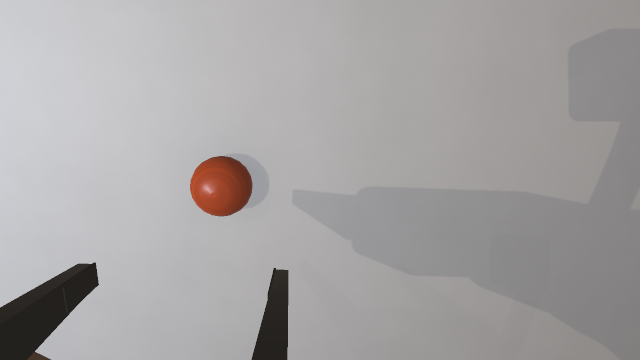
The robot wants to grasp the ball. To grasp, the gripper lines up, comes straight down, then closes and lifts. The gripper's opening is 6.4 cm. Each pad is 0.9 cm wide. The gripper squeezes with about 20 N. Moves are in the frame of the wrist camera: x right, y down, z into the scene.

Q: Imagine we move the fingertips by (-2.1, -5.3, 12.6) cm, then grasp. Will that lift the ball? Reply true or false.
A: false
